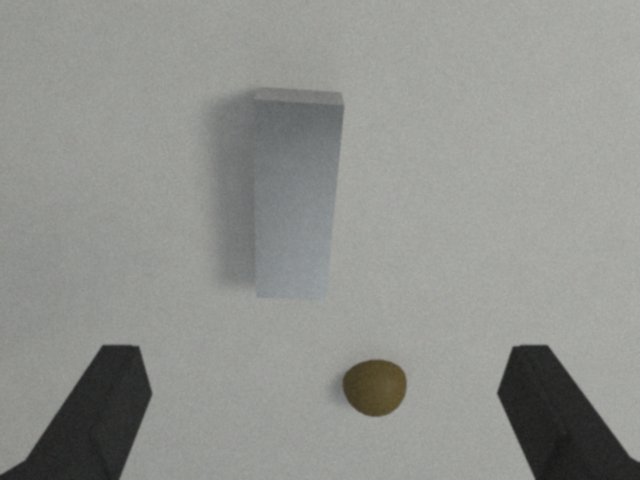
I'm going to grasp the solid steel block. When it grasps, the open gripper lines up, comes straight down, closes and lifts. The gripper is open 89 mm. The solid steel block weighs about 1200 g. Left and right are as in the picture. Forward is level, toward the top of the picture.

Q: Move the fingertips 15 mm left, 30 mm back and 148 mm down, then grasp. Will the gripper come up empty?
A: No.
